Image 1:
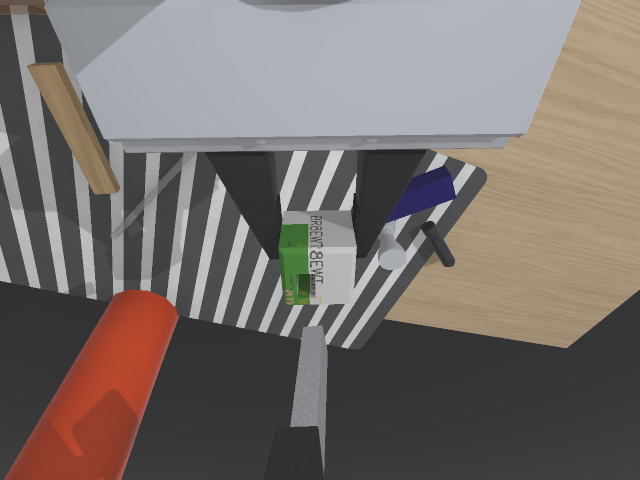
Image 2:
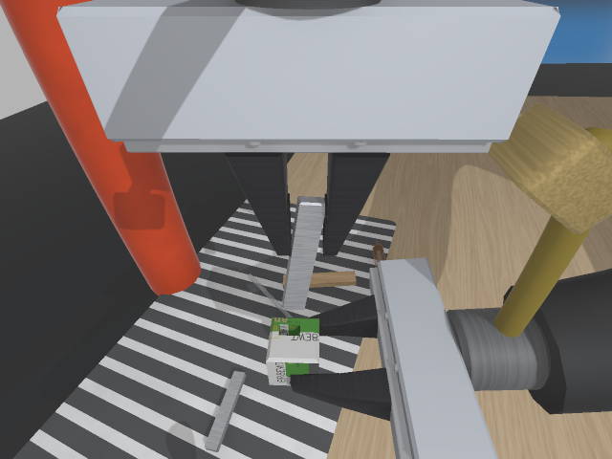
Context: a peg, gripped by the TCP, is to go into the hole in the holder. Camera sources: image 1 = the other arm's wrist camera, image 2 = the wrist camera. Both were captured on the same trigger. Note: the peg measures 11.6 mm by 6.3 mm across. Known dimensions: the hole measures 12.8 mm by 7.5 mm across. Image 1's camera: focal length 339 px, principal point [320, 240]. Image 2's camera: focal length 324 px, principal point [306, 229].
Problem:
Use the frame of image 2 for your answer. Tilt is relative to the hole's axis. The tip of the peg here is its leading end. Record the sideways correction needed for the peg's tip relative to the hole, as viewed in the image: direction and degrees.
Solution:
Right, 8°
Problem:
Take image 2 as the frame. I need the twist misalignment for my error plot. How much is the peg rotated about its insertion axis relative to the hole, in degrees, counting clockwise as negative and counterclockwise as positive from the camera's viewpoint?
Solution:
9°
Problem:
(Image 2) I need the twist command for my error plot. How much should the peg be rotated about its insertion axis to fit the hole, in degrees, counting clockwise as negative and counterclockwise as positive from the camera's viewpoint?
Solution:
-9°
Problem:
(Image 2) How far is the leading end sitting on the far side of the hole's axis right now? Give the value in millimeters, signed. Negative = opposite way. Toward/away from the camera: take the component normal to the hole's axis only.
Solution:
-4.2
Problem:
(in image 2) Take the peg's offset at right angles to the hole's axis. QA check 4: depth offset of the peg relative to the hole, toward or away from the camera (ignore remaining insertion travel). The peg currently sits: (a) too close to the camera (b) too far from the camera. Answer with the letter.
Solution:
a
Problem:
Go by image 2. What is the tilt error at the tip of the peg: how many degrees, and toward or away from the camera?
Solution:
2° toward the camera
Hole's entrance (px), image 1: [306, 286]
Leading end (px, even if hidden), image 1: [315, 338]
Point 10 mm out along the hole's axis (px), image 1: [305, 303]
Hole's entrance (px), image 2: [289, 329]
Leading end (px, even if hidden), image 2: [293, 306]
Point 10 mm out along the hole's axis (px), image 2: [289, 320]
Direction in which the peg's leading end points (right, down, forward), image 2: [-0.14, 0.79, 0.60]
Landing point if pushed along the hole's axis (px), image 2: [294, 335]
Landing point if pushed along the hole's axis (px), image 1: [315, 280]
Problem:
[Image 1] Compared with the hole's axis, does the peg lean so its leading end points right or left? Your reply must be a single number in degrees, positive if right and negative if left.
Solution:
+3
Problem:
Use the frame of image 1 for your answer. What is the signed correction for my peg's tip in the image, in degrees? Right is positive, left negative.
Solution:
-3°
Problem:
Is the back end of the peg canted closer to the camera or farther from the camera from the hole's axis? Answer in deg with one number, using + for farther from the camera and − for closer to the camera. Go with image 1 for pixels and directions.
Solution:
-8
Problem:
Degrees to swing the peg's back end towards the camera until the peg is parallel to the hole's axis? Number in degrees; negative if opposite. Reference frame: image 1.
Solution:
-8
